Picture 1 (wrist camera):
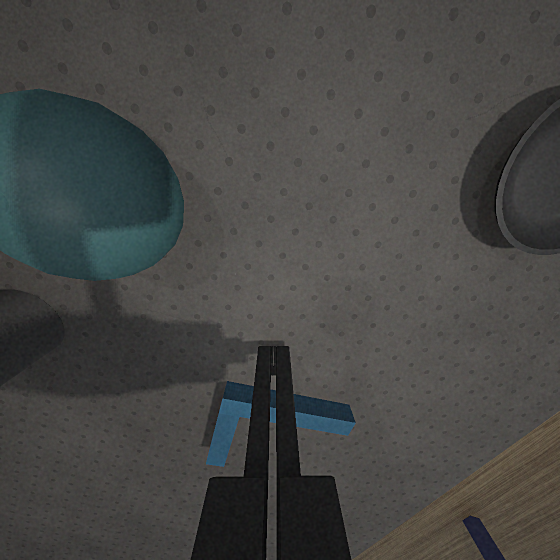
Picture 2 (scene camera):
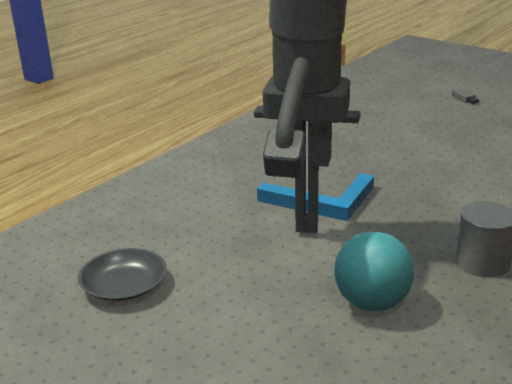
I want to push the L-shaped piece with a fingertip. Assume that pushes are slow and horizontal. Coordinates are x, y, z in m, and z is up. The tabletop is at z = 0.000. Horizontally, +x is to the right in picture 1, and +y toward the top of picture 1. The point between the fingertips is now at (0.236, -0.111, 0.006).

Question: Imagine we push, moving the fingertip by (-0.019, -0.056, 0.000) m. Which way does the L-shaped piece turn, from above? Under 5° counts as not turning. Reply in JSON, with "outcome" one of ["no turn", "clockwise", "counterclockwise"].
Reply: {"outcome": "counterclockwise"}
